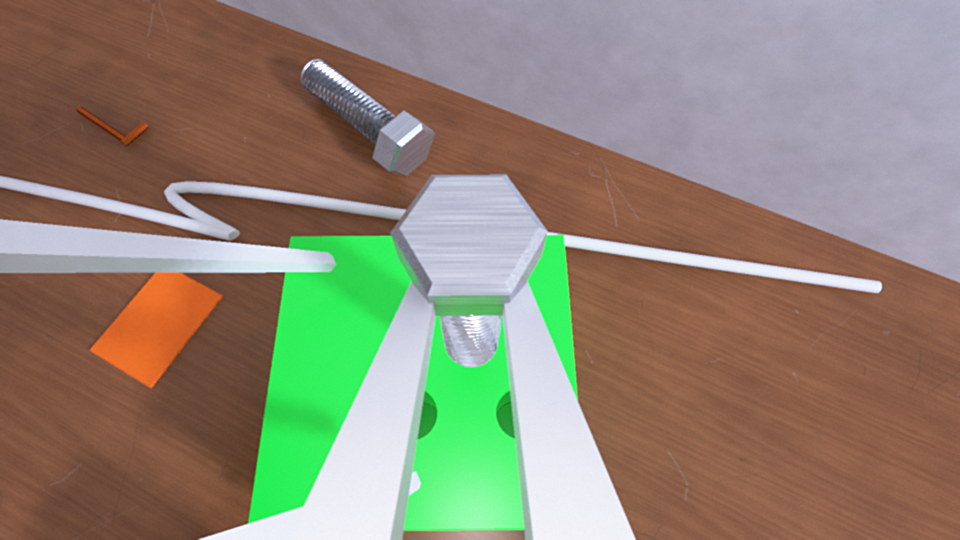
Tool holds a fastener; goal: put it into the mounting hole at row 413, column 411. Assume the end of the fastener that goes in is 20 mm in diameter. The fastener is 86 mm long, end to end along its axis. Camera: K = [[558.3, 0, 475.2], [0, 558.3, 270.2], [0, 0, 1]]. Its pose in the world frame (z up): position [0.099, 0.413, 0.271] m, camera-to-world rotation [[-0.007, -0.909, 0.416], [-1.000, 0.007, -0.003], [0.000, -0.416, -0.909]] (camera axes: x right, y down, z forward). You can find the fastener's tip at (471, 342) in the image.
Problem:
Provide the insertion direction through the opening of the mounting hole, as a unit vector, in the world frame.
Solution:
[0.00, 0.00, -1.00]
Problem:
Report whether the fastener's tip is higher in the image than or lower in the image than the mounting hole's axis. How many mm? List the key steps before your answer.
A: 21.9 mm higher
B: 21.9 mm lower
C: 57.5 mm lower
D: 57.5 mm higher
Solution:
Tip at (471, 342), mounting hole at (411, 413)
Gap along the axis ≈ 21.9 mm
Pushed straight in, it lands at (471, 358)
Its miss has a component of 55.3 px up in the image
Scale that way ≈ 2.53 px/mm
Offset = 55.3 / 2.53 = 21.9 mm
Answer: A
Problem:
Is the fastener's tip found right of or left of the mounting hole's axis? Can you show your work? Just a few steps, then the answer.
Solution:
Tip at (471, 342), mounting hole at (411, 413)
Gap along the axis ≈ 21.9 mm
Pushed straight in, it lands at (471, 358)
Its miss has a component of 59.2 px right
Scale that way ≈ 2.54 px/mm
Offset = 59.2 / 2.54 = 23.3 mm
Answer: Right
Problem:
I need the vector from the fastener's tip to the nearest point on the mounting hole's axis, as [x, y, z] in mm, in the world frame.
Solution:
[-21.7, 23.4, 0.0]
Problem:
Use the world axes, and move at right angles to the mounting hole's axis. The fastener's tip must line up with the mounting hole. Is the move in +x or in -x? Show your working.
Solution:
Move right ≈ -23.3 mm, along [-0.01, -1.00, 0.00]
Move down in the image ≈ 21.8 mm, along [-1.00, 0.01, 0.00]
x: -23.3 × -0.01 + 21.8 × -1.0 = -21.6 mm
Answer: -x
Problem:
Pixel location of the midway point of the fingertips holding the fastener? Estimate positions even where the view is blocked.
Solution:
(470, 267)
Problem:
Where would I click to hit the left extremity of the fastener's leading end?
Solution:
(446, 342)
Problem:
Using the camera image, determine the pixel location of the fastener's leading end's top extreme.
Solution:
(471, 318)
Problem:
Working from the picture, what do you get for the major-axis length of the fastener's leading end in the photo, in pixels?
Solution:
49 px
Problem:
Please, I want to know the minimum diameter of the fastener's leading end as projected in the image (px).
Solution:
47 px
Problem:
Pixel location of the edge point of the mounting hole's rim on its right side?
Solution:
(437, 413)
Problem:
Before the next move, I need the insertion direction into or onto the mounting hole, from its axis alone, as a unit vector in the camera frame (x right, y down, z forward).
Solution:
[0.00, 0.42, 0.91]
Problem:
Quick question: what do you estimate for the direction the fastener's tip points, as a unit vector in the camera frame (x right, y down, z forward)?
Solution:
[0.00, 0.42, 0.91]
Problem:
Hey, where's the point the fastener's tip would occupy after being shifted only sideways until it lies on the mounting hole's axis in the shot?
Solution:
(404, 402)
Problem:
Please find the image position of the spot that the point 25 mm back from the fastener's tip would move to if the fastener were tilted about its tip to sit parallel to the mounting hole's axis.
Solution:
(470, 319)
